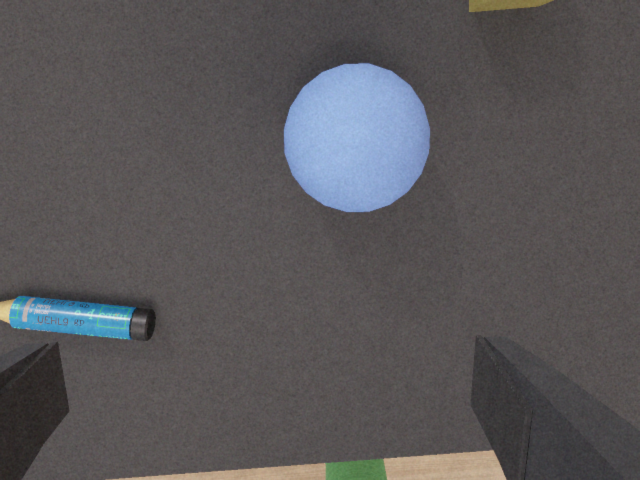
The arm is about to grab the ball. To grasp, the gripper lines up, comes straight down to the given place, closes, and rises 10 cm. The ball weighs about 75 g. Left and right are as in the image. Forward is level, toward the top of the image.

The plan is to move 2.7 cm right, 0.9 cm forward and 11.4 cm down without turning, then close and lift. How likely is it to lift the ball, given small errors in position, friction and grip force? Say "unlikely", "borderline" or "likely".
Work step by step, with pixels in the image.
Open fingertips: (260, 209) and (457, 207)
Their height above the table: 4.9 cm
Way in: clear.
The fingers overlap it by 0.7 cm from their tips.
They meet a corner or a slope.
That's too steep for friction to hold.
Answer: unlikely

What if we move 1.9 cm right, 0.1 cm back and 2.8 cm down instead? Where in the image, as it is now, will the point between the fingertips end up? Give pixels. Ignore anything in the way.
(353, 317)

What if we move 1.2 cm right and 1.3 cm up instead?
(328, 411)

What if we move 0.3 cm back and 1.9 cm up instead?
(259, 447)

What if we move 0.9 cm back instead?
(270, 411)
